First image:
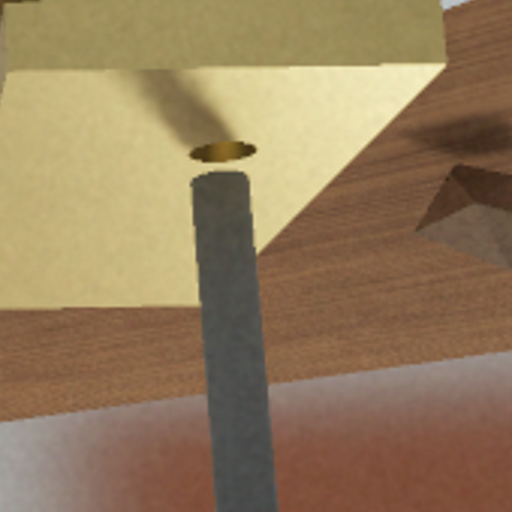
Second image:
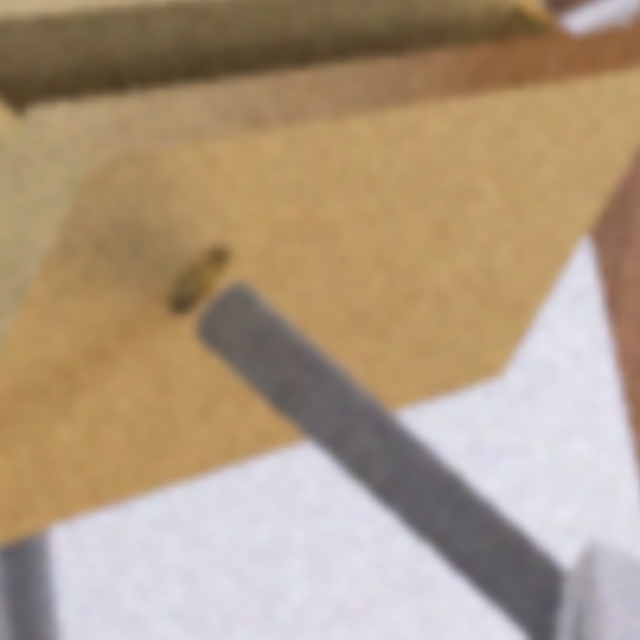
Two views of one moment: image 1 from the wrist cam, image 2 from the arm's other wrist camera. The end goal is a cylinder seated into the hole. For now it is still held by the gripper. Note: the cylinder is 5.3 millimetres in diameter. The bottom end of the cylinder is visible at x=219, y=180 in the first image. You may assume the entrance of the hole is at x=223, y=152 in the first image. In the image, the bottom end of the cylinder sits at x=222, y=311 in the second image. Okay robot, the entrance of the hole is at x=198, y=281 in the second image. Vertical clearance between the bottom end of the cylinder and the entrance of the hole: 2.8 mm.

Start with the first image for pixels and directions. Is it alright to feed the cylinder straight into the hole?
Not yet. Tilt the cylinder's back end 4.8 degrees away from the viewer, pivoting on its leading end. Then guide it straight in.
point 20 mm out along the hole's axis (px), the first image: x=236, y=365
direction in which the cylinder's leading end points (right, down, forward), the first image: [-0.02, -0.96, 0.26]
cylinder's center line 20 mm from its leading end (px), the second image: x=418, y=487
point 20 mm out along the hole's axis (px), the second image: x=407, y=451
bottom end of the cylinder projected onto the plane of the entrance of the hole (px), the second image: x=193, y=288
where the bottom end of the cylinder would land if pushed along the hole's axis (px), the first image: x=217, y=151
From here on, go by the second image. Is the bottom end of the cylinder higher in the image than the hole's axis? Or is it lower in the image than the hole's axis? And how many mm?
1 mm lower
